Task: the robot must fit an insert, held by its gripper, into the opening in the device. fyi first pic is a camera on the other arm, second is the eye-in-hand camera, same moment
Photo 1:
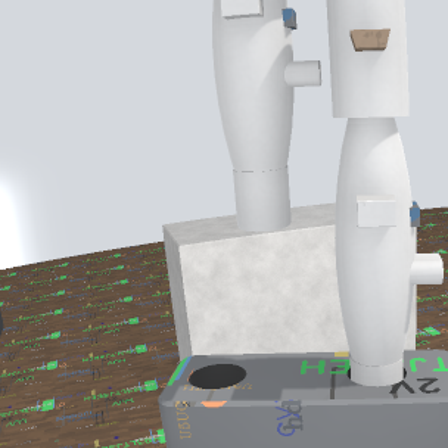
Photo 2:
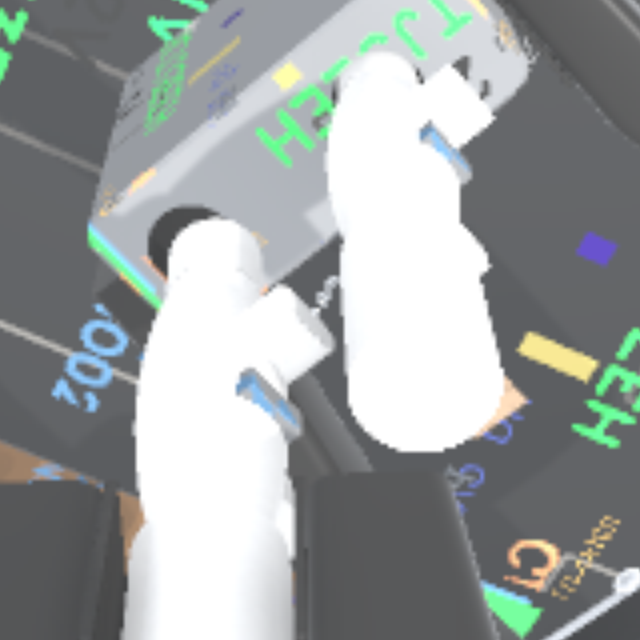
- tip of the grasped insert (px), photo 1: (264, 225)
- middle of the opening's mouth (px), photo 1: (217, 376)
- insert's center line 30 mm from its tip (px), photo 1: (251, 32)
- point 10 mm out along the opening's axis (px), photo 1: (210, 318)
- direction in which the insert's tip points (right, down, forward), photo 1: [0.05, 0.90, 0.43]
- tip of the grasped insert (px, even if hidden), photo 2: (215, 258)
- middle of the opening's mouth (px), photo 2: (192, 246)
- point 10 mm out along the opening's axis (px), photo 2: (187, 288)
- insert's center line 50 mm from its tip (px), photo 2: (209, 600)
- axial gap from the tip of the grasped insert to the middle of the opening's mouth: 23.5 mm
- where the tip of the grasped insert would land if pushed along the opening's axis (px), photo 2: (223, 161)
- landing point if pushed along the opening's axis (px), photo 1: (275, 362)

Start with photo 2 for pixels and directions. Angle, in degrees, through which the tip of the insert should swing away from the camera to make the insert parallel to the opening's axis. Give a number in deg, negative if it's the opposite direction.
+1

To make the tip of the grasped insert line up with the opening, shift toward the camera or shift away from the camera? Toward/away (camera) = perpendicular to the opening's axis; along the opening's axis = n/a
away

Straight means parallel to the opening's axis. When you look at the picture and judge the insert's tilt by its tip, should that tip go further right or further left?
The tip should go further right.

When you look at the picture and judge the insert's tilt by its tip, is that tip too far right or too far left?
The tip is too far left.

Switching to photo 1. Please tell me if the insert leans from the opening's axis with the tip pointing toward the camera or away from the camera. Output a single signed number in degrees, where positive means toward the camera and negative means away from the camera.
-2

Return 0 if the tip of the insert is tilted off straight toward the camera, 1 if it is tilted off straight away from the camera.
1
